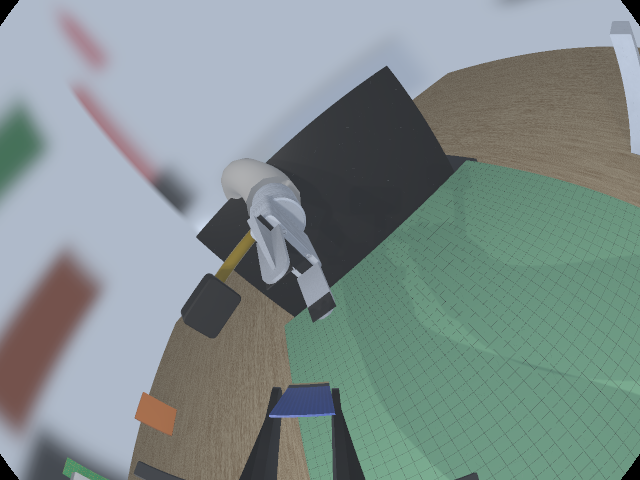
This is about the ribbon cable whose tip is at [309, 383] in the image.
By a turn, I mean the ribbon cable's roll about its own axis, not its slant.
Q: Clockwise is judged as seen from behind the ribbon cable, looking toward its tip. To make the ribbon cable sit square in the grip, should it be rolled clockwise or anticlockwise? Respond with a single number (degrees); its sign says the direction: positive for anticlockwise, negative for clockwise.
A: -4
